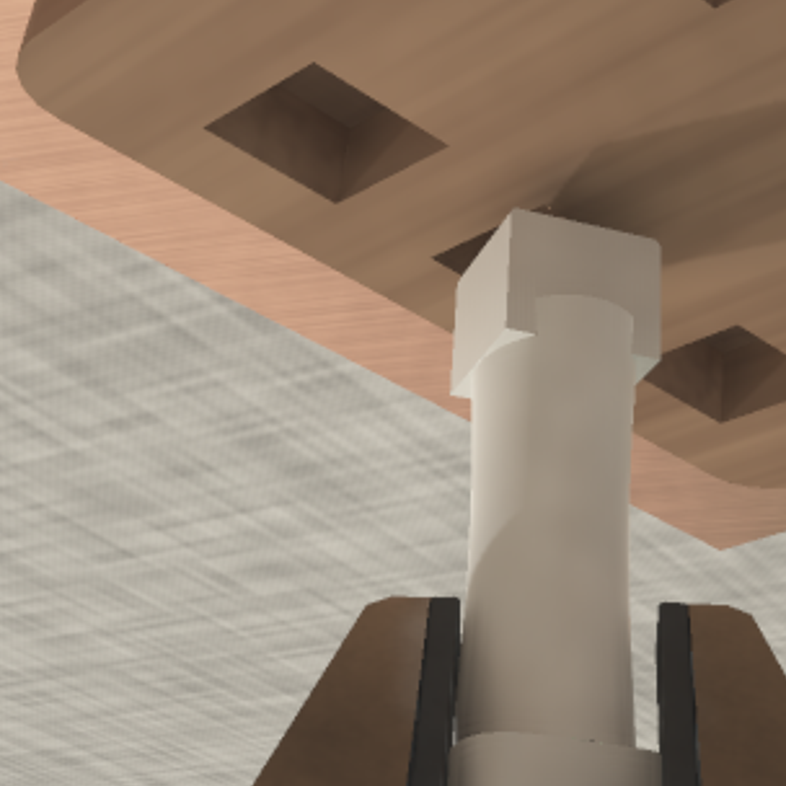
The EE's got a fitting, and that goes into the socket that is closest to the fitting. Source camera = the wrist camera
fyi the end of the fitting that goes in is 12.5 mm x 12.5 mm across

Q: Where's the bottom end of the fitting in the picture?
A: (557, 257)

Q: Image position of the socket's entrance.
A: (543, 266)

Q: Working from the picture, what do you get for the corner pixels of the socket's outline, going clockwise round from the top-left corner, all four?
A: (430, 257), (544, 204), (657, 275), (543, 322)

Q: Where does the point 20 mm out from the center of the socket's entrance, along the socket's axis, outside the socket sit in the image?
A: (521, 486)

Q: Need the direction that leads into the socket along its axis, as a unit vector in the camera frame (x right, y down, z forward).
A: [0.08, -0.81, 0.59]

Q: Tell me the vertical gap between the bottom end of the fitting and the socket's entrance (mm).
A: 3 mm

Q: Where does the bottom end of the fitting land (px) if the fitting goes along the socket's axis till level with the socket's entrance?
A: (560, 225)

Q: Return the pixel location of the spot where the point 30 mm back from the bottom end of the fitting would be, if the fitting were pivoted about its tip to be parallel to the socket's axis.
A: (521, 619)

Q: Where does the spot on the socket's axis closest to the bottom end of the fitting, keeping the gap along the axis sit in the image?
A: (540, 298)

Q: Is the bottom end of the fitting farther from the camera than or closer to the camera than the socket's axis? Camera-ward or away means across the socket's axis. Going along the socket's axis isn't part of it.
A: Closer

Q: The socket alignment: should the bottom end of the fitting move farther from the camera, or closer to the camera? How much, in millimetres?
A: Farther, 7 mm

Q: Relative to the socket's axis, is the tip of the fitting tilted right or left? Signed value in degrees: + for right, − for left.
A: -3

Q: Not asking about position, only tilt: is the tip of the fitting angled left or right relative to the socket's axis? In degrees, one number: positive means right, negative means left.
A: -3

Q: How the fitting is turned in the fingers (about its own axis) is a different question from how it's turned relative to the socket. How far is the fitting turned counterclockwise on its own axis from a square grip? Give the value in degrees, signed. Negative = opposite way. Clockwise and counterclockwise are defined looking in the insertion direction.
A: -21

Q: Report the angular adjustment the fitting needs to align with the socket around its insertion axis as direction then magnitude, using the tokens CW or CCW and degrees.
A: CW 24

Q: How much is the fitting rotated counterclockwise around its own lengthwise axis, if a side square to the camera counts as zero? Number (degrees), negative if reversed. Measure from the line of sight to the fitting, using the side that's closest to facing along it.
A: -21

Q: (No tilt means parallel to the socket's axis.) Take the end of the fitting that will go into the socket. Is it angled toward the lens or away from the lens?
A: Toward the lens

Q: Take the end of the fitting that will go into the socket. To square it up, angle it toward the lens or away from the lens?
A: Away from the lens

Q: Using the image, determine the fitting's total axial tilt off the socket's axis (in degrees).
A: 4°
